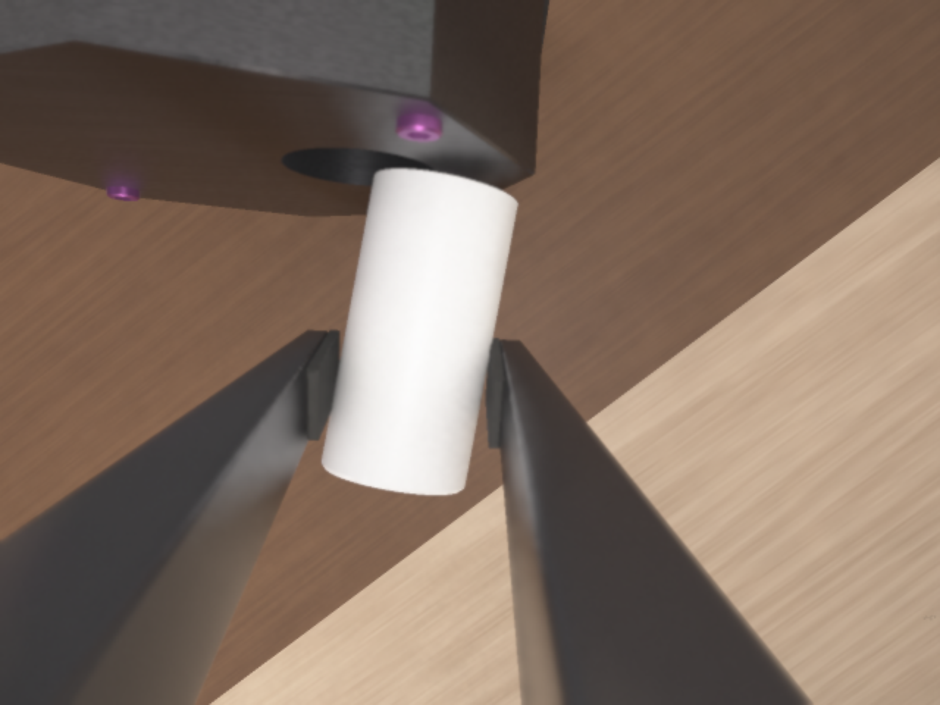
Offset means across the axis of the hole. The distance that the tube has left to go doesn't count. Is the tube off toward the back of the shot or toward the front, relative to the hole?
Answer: Toward the back
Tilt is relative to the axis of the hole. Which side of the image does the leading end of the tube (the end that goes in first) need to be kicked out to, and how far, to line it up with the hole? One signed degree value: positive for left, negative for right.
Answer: 8°
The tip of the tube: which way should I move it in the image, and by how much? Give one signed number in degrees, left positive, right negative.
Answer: 8°
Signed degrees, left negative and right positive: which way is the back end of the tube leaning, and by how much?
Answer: -8°
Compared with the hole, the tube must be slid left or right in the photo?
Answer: Left
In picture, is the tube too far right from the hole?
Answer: Yes
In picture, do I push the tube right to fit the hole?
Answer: No
